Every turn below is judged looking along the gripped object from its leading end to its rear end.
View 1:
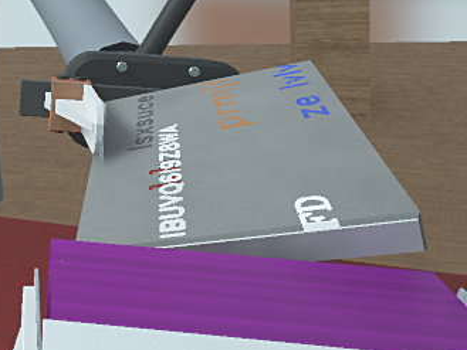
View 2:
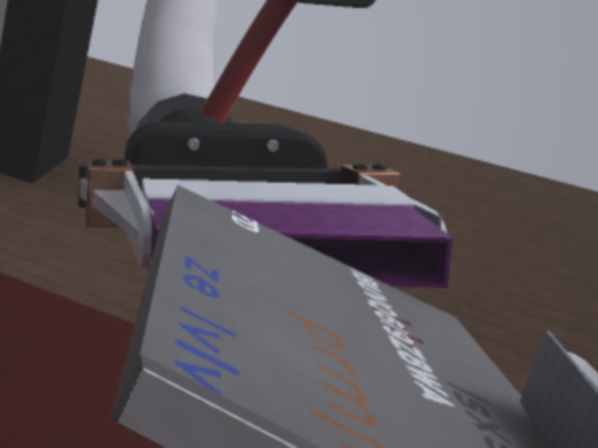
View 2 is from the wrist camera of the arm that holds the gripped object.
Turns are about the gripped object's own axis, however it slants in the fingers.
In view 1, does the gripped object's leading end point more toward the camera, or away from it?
toward
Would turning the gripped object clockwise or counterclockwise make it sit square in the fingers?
clockwise
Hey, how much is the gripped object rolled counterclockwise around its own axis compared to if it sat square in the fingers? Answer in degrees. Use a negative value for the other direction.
22
